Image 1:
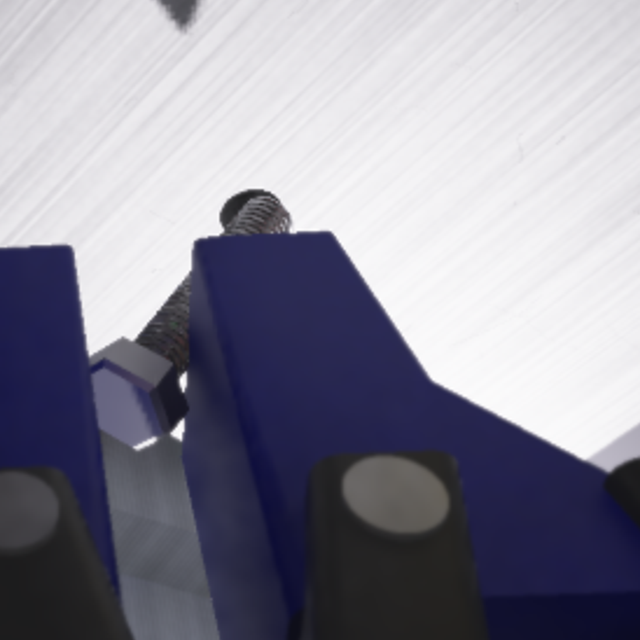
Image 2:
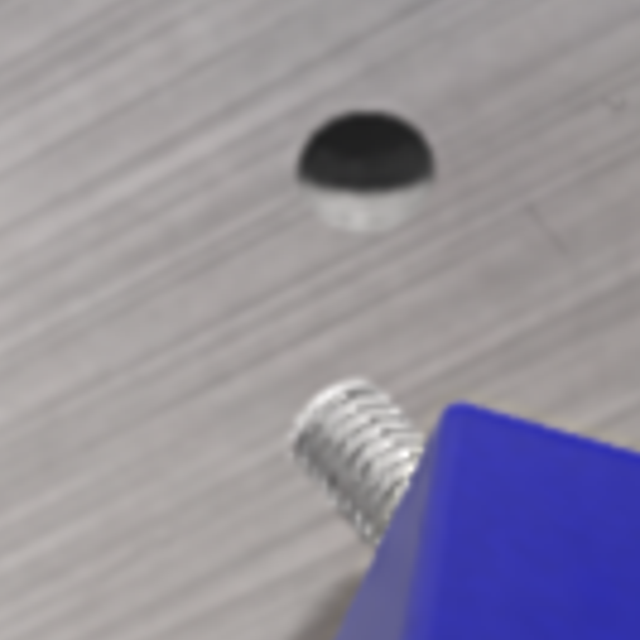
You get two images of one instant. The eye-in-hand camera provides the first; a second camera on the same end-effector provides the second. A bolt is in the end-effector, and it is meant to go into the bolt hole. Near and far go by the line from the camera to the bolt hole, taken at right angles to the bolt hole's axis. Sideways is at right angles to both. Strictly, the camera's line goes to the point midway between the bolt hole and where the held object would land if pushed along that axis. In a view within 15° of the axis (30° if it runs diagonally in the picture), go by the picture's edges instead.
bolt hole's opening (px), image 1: [251, 214]
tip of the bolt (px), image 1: [268, 218]
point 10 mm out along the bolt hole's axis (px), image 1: [277, 294]
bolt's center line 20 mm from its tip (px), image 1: [141, 379]
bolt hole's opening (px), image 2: [366, 171]
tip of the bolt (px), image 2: [333, 421]
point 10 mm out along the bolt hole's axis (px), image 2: [374, 317]
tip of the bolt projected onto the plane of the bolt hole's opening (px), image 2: [329, 302]
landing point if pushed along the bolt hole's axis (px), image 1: [247, 156]
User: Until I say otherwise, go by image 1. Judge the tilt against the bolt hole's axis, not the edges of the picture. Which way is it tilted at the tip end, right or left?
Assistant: right
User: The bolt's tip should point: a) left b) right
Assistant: a
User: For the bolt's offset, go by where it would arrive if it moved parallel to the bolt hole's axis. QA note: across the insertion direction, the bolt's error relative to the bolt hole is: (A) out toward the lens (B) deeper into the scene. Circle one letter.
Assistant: A
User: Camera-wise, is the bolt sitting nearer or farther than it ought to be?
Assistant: nearer
